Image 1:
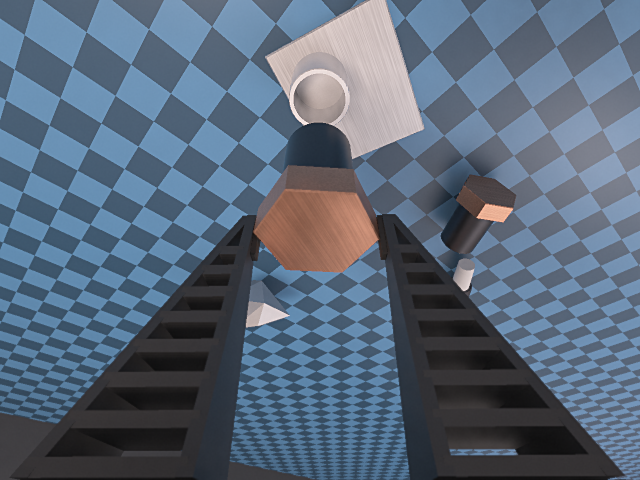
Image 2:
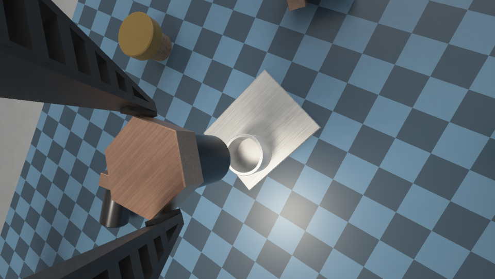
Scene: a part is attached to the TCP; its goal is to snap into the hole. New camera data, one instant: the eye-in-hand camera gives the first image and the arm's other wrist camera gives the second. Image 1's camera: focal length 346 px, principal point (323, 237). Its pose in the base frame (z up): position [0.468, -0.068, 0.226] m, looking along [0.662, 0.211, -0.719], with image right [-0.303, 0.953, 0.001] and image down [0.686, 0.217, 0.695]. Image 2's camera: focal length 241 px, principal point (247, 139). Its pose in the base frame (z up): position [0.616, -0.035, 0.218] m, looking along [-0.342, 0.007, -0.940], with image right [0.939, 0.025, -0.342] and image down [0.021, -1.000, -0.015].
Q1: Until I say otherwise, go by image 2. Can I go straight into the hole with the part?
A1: Yes. It's lined up and straight, so guide it straight in.
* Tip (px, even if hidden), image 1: (318, 150)
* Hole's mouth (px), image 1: (319, 100)
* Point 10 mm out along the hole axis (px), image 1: (319, 108)
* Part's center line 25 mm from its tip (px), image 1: (318, 183)
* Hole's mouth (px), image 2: (243, 154)
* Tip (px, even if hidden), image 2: (210, 158)
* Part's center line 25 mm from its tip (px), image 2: (186, 161)
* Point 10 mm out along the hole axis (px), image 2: (238, 155)
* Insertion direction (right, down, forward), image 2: [0.34, 0.02, 0.94]
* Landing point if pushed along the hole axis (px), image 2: (242, 154)
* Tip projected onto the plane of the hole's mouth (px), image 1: (319, 100)
